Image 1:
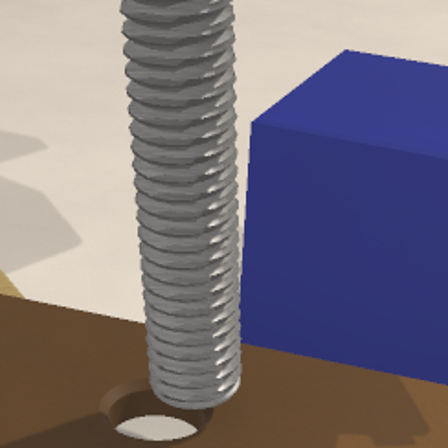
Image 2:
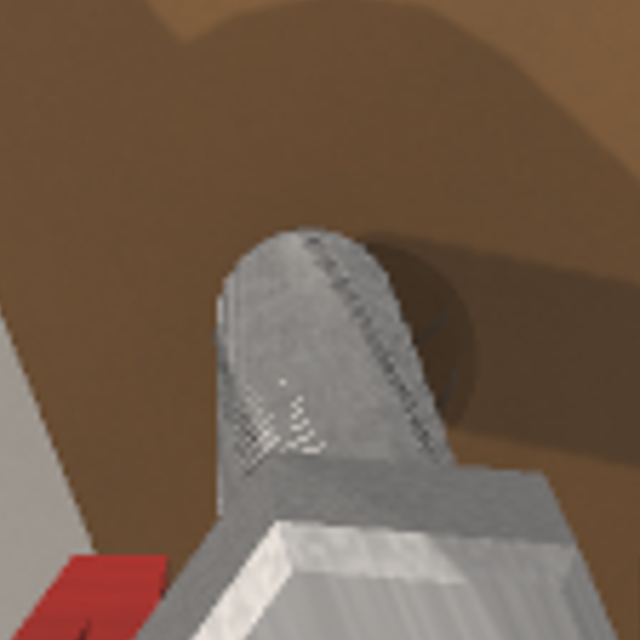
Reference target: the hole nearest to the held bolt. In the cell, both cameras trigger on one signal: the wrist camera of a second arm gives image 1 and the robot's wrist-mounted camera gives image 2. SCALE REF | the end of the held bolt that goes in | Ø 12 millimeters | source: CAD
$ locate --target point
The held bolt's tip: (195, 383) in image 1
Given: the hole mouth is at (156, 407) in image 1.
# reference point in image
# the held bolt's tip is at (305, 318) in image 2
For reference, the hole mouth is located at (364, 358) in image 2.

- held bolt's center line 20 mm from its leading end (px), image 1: (189, 247)
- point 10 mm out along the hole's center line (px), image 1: (157, 341)
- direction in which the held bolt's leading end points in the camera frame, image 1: [0.03, 0.76, 0.65]
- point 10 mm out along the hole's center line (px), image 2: (356, 400)
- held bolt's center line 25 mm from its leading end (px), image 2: (325, 427)
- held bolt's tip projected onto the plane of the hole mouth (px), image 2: (309, 305)
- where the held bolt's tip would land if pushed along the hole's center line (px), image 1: (194, 407)
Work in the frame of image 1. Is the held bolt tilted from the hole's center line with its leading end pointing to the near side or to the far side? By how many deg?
5° to the far side
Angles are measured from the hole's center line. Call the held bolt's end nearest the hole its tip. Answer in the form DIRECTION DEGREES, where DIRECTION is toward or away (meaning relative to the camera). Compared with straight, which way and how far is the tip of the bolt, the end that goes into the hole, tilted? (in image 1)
away 5
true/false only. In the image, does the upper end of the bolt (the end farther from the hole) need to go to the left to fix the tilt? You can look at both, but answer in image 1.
false
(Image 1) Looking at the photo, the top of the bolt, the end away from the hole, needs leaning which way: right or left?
right
